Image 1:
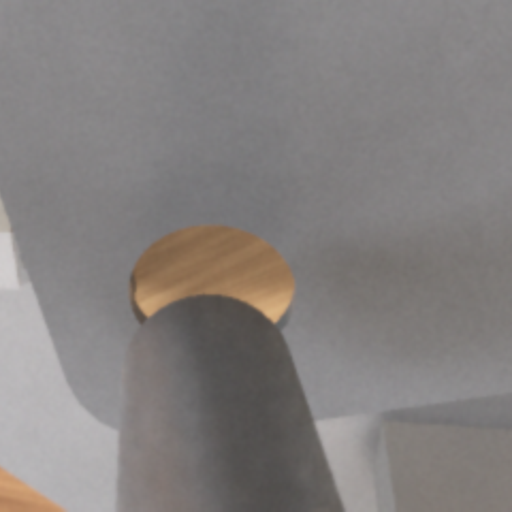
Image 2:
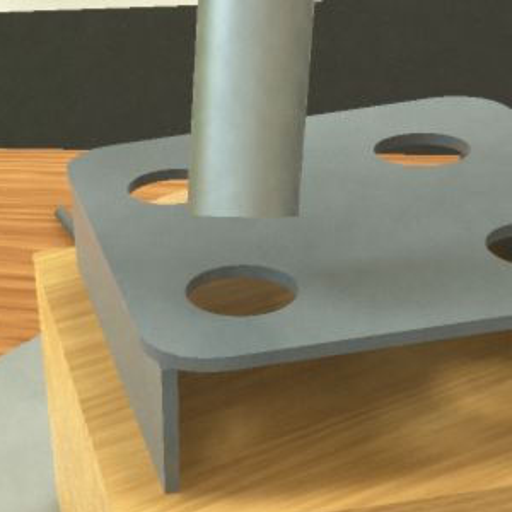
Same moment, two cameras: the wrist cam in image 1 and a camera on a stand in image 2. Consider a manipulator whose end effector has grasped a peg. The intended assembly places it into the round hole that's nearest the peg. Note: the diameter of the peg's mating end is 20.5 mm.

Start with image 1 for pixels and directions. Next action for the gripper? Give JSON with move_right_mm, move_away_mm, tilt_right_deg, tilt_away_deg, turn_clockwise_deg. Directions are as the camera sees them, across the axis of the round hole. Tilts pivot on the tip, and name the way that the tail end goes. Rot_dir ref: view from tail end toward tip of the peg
{"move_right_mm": 0.2, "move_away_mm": 0.1, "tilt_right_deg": -4, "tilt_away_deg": 22, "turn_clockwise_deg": 0}

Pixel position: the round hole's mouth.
[211, 294]

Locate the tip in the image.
[208, 378]

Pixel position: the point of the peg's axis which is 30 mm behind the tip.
[225, 498]

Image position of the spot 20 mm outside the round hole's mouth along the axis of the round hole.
[208, 405]

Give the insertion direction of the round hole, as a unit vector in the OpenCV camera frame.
[0.05, -0.43, 0.90]

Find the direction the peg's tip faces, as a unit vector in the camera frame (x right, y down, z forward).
[-0.02, -0.07, 1.00]

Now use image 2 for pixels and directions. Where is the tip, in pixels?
[241, 215]

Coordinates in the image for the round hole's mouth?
[241, 289]

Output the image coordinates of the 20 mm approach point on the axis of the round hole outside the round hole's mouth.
[243, 194]

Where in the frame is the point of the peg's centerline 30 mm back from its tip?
[252, 48]

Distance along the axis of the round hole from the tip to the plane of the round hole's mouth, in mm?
15.8 mm

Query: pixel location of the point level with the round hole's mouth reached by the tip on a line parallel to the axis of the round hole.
[240, 289]

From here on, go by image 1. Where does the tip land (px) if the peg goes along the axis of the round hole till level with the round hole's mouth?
[210, 293]

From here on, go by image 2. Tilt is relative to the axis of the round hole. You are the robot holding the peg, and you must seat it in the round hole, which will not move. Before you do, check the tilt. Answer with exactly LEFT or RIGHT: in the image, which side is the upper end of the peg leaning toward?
RIGHT
